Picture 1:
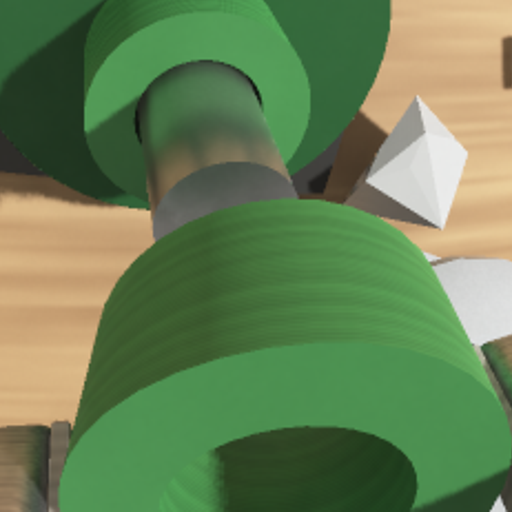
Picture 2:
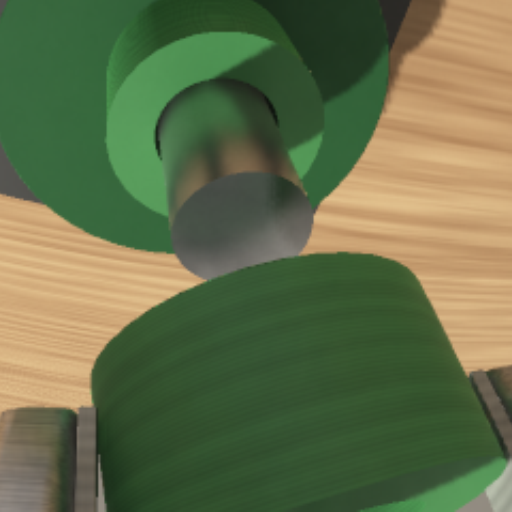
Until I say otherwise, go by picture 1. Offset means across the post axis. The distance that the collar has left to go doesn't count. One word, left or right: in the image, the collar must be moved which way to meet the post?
left
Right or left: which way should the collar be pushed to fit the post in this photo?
It should be pushed to the left.
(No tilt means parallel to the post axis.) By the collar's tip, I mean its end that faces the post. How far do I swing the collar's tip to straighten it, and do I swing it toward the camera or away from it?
13°, toward the camera
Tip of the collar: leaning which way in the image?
Right
